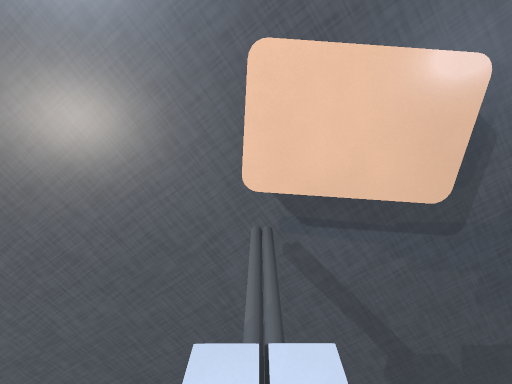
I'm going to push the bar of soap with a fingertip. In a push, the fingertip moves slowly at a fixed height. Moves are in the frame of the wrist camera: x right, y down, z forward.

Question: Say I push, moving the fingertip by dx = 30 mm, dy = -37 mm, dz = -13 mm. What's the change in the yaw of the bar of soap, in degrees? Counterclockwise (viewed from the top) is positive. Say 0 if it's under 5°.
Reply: 0

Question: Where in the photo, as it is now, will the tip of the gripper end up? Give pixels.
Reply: (325, 160)
